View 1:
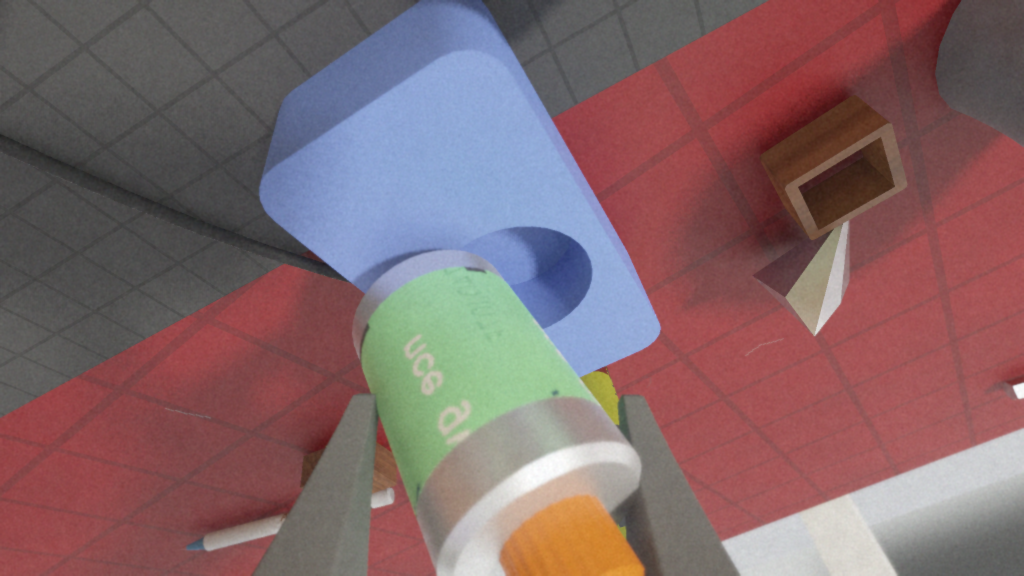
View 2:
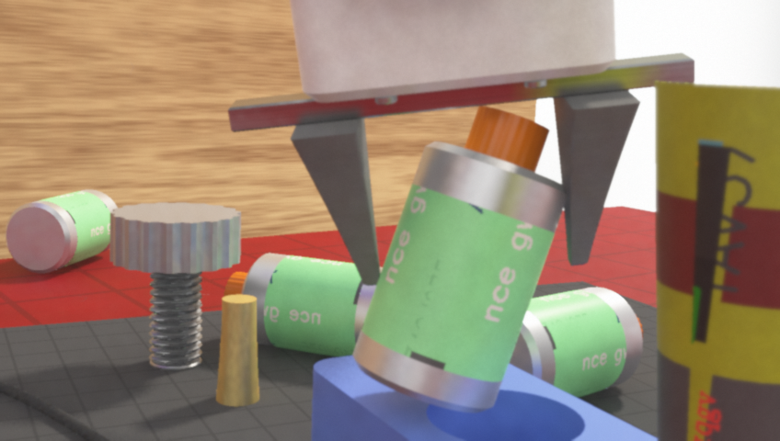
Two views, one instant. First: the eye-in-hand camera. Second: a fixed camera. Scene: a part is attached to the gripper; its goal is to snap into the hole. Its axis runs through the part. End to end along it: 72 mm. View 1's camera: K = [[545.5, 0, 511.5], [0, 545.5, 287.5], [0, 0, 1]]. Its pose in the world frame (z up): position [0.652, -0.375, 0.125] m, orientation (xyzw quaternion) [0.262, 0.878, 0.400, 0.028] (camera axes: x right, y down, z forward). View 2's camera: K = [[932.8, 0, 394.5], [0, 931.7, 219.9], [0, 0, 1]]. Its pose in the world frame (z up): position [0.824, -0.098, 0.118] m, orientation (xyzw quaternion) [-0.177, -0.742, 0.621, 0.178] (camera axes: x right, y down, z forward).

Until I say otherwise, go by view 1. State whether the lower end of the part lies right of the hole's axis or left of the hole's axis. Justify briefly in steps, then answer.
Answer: Leading end at (430, 313), hole at (515, 287)
Gap along the axis ≈ 6.6 mm
Pushed straight in, it lands at (428, 293)
Its miss has a component of 86.6 px left
Scale that way ≈ 4.0 px/mm
Offset = 86.6 / 4.0 = 21.6 mm
=> left
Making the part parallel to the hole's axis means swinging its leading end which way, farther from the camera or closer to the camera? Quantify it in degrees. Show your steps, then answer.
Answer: If it were straight, the part would be seen about 49° from end-on
It's seen about 43° from end-on
Its rear end leans 49 - 43 = 6° closer to the camera, so its leading end points farther from the camera
=> 6 deg closer
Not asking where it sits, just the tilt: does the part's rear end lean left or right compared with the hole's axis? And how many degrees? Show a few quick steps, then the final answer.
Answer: Leading end at (430, 313)
50 mm back along its center line: (524, 484)
If it were straight, that would be at (447, 524)
The difference has a component of 83.1 px right
At about 5.71 px/mm, that's 83.1 / 5.71 = 14.6 mm
Its rear end leans asin(14.6 / 50) = 17° that way, so its leading end points left
=> 17 deg right
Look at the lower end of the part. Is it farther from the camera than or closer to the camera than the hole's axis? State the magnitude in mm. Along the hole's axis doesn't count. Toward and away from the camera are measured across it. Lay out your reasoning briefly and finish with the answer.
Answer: View 1: leading end at (430, 313), hole at (515, 287)
View 2: leading end at (420, 385), hole at (505, 416)
Let g be the gap along the axis, d the offset away from view 1's camera, and s the offset to the right in view 1
s ≈ -21.7 mm
In view 1 it looks 1.5 mm out along the axis: 0.74 g + 0.67 d + 0.07 s = 1.5
In view 2 it looks 5.6 mm out along the axis: 0.93 g - 0.35 d + 0.07 s = 5.6
Solving: g = 6.6 mm, d = -2.8 mm
=> 2.8 mm closer
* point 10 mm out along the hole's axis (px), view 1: (522, 317)
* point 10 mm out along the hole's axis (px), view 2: (507, 378)
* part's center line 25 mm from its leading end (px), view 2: (453, 293)
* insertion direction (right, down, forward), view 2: [-0.04, 0.99, 0.17]
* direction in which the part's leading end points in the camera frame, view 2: [-0.33, 0.94, 0.04]
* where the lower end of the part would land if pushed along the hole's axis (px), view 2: (419, 410)
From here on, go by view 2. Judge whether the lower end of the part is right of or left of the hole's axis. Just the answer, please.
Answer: left
